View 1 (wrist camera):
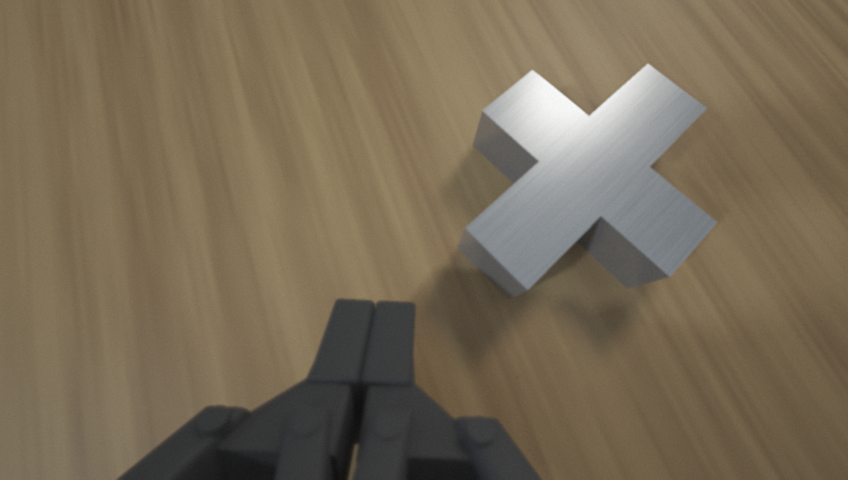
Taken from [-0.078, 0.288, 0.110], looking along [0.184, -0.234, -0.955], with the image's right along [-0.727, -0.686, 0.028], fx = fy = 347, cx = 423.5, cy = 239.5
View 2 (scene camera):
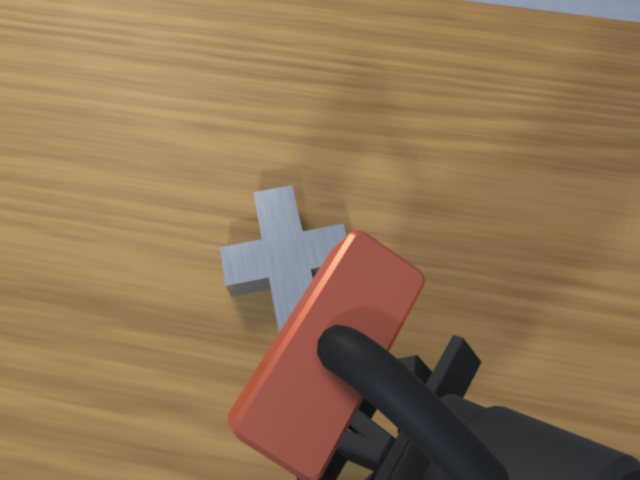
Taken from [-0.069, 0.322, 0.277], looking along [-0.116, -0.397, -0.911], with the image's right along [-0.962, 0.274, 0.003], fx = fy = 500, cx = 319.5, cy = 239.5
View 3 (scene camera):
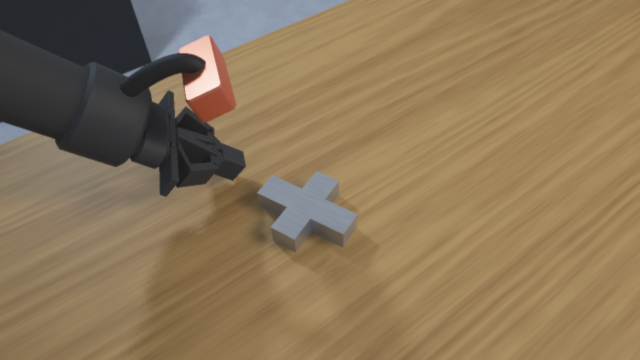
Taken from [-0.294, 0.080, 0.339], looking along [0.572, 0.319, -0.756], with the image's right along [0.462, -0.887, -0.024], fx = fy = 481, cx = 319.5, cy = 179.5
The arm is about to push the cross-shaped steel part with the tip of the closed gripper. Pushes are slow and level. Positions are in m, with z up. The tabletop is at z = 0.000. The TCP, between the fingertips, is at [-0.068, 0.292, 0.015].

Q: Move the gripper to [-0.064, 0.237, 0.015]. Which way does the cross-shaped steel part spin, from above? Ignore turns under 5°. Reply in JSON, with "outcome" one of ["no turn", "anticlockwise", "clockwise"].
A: {"outcome": "clockwise"}
